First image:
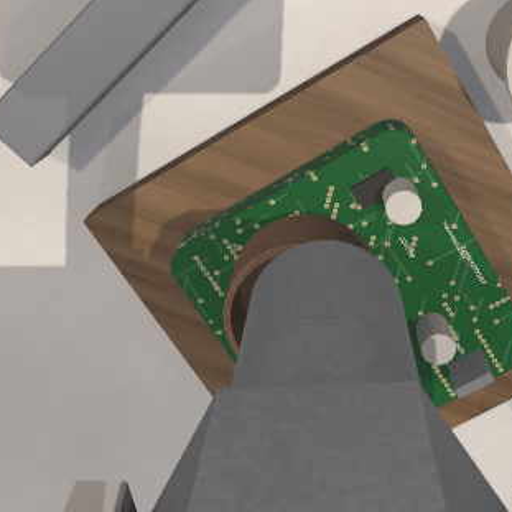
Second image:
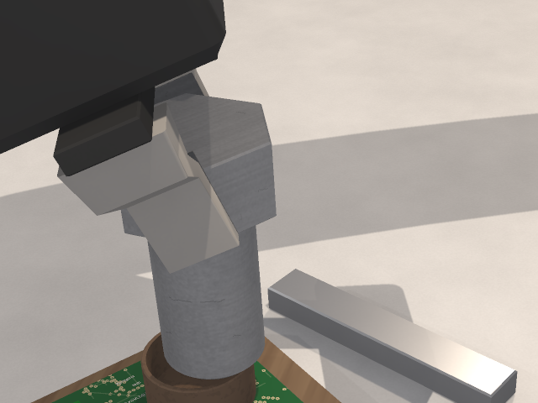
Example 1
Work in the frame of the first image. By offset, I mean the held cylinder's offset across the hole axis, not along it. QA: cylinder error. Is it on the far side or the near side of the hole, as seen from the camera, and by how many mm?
Near side, 6 mm
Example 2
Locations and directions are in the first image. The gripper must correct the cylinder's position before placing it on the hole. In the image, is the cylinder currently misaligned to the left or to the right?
To the right
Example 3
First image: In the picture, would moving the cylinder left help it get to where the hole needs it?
Yes
